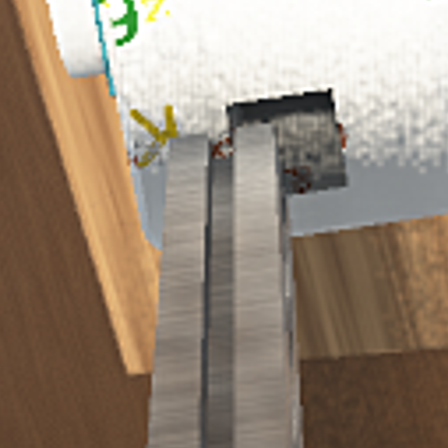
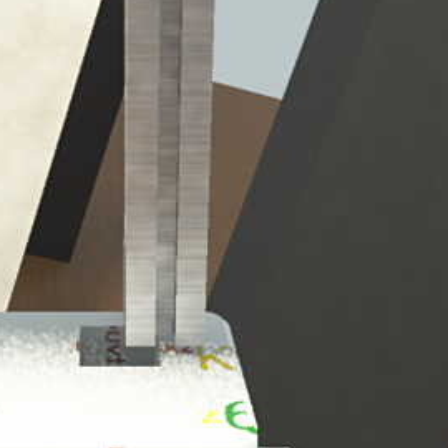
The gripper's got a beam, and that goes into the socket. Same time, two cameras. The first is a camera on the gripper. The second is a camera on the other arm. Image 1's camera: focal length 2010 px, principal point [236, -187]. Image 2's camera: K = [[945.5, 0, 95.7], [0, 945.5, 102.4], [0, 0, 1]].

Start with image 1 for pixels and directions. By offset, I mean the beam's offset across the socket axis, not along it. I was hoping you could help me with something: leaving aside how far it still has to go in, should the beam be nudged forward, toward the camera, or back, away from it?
forward

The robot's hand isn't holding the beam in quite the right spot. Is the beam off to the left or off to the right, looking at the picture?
It's off to the left.
